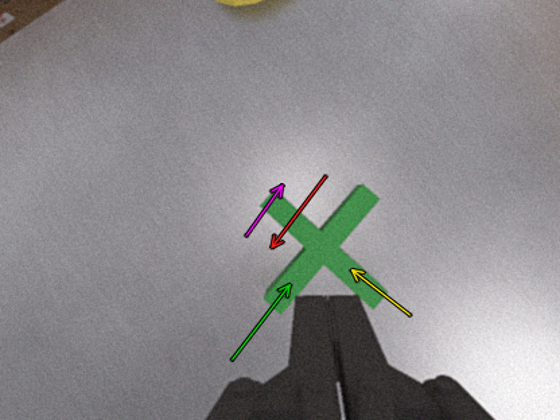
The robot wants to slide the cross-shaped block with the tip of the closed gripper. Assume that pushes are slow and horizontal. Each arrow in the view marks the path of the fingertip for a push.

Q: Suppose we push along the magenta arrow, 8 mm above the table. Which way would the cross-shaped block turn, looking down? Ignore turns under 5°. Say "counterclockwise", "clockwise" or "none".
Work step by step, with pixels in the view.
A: The push goes from [246, 235] to [282, 185].
In the view, it goes mostly up.
The center of mass is at [321, 245].
The push's line passes left of the center of mass.
Pushing up, left of the center of mass, turns it clockwise.
Answer: clockwise
